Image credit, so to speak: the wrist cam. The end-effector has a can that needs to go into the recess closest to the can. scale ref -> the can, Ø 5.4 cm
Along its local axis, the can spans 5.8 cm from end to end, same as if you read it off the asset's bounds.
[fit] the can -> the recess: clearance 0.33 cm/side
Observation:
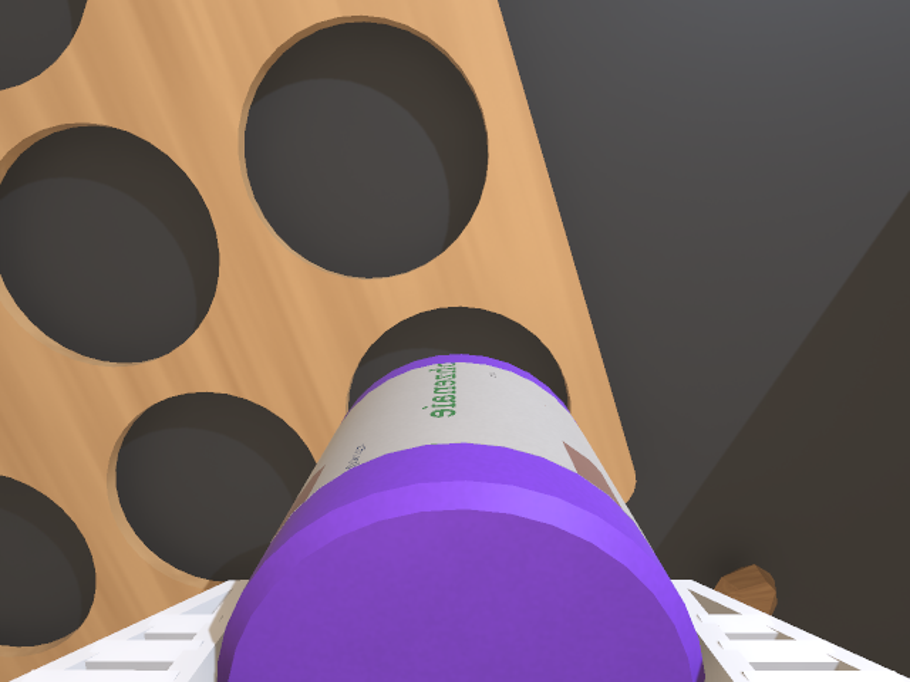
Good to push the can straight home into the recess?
Yes. It's lined up and straight, so guide it straight in.
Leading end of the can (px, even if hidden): (458, 475)
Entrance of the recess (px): (458, 418)
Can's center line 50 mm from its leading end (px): (459, 664)
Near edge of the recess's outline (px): (457, 306)
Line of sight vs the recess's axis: 20.5°
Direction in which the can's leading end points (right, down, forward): [0.01, -0.21, 0.98]
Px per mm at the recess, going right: 3.7
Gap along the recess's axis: 31.0 mm
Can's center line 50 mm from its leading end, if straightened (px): (459, 664)
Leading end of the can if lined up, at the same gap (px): (458, 470)
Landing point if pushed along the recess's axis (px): (458, 422)
